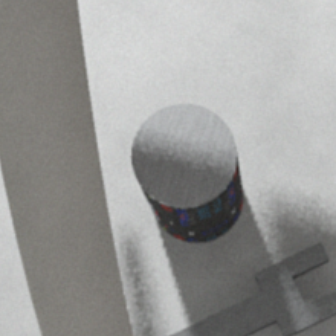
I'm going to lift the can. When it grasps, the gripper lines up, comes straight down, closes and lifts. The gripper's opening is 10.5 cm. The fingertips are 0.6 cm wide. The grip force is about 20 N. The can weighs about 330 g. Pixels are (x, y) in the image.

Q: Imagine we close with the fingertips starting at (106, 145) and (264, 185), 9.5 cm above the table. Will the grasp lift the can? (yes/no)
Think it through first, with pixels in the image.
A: Way in: clear.
The fingers overlap it by 2.7 cm from their tips.
Width at the pads: 6.5 cm
Once gripped, the pads press on it head-on.
Weight: about 330 g
Center of mass: (191, 177), 0.0 cm horizontally from the middle of where it's gripped
The pads can hold that.
Answer: yes
